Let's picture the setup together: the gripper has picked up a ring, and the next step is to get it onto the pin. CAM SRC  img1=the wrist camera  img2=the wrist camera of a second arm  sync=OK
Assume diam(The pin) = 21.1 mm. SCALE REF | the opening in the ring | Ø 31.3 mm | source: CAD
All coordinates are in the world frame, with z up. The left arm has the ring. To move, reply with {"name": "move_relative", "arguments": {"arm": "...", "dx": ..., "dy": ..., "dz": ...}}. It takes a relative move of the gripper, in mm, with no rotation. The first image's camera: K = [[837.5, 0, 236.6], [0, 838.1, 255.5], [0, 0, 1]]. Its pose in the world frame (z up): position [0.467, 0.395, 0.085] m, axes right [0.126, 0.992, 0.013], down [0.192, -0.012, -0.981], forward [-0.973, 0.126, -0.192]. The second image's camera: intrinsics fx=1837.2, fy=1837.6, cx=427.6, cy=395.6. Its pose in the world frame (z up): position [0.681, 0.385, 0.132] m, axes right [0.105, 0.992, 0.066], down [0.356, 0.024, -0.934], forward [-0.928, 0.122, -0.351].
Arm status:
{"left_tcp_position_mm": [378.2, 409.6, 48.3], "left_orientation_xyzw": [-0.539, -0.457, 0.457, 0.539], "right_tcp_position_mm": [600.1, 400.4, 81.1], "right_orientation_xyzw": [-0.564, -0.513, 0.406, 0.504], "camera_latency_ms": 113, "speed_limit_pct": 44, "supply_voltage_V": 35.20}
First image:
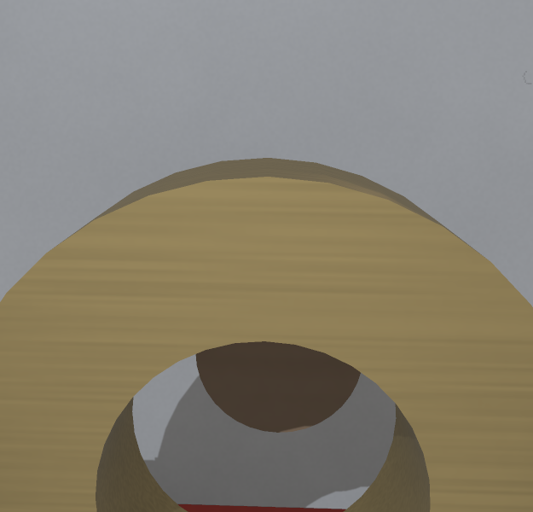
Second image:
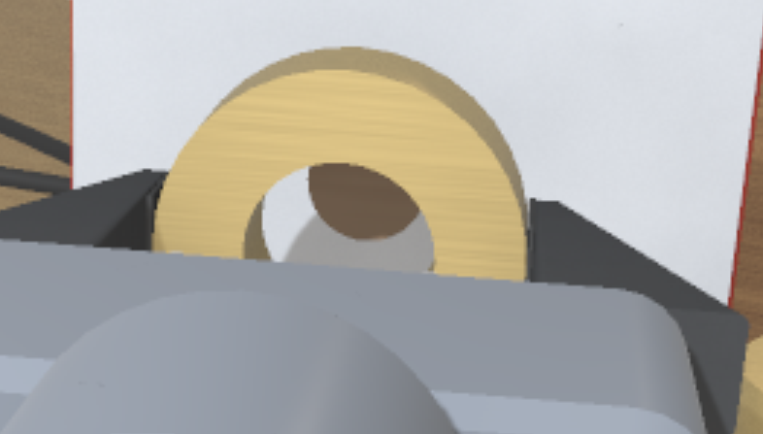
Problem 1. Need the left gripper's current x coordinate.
378.2

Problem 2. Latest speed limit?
44%
